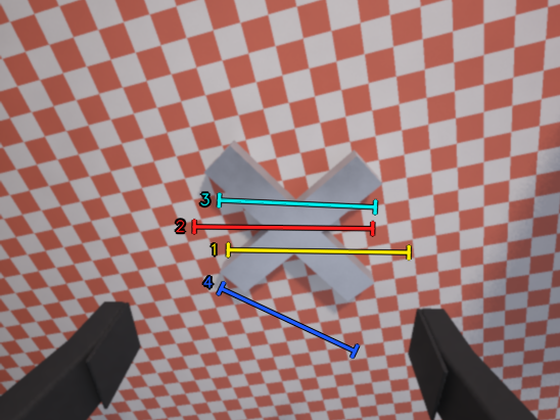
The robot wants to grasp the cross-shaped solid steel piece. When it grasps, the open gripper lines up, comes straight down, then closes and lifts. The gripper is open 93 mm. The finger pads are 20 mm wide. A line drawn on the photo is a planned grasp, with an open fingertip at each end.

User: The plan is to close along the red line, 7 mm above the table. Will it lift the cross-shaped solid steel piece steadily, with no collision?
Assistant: Yes.
